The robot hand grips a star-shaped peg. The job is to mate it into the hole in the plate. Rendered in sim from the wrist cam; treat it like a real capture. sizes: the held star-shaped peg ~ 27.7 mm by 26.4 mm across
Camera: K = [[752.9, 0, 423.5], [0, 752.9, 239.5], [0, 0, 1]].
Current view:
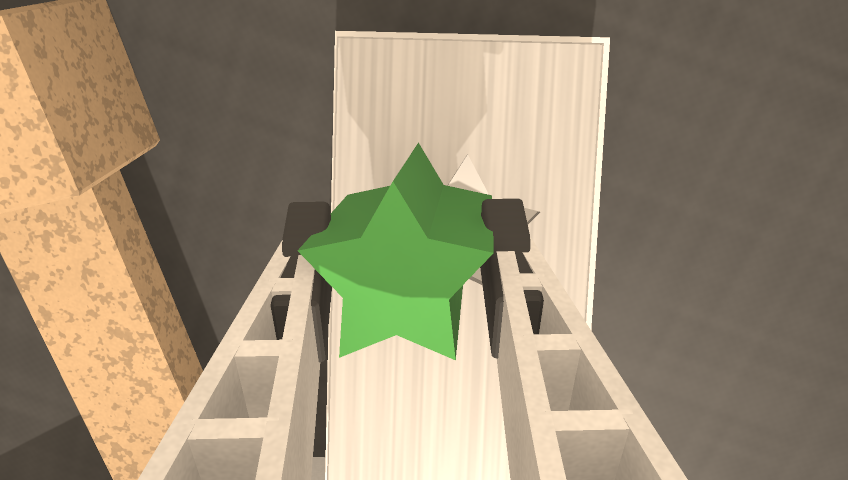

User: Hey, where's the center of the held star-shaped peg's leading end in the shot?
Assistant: [419, 217]
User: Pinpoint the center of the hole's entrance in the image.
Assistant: [464, 232]
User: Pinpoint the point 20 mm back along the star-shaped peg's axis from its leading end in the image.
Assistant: [409, 245]
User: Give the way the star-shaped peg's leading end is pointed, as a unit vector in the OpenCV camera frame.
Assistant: [0.08, -0.26, 0.96]
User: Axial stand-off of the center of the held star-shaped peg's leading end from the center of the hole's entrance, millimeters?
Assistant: Can't tell exactly from nearly end-on: about 0 to 15 mm. A side view would help.
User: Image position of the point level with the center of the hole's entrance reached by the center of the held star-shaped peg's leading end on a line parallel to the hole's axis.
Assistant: [423, 214]
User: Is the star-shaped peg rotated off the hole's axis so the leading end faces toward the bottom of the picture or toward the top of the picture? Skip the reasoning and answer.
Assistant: Up
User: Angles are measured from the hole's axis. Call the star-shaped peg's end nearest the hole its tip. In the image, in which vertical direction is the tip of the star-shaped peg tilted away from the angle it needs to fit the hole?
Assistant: Up
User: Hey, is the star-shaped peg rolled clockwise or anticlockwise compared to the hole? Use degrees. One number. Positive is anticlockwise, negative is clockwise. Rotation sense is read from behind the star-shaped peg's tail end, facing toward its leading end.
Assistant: 2
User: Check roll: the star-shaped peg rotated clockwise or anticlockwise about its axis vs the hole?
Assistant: Anticlockwise
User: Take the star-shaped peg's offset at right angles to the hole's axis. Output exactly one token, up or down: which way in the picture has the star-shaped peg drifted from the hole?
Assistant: up
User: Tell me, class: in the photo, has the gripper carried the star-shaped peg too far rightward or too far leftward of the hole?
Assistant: It has carried it too far leftward.
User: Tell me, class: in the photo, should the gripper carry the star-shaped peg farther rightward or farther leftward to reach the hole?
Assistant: It should carry it farther rightward.
